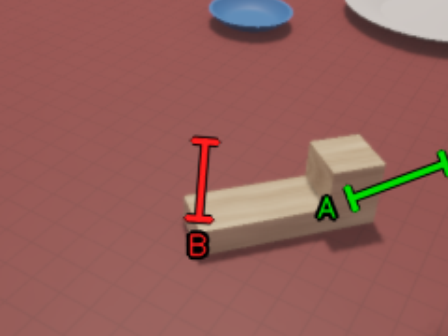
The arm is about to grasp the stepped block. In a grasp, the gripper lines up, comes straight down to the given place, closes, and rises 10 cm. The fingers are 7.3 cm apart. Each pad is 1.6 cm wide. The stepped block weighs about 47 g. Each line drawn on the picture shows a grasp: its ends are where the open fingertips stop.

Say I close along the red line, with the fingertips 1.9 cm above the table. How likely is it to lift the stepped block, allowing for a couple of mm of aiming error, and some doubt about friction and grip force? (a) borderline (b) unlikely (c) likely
b
